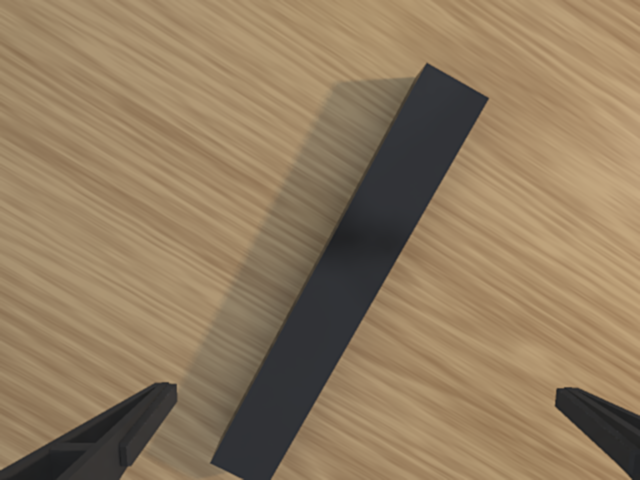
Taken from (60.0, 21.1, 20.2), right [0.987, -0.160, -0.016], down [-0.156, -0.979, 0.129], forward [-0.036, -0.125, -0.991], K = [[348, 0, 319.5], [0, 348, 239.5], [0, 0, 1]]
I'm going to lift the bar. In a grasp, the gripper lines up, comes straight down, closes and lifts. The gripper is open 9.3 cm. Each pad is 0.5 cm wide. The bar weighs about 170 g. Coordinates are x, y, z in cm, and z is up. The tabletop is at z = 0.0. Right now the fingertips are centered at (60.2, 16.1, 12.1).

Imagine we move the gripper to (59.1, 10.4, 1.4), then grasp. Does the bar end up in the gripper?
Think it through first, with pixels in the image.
Open fingertips: (258, 380) and (420, 382)
Their height above the table: 1.4 cm
Way in: a finger hits the bar at (253, 390).
Answer: No
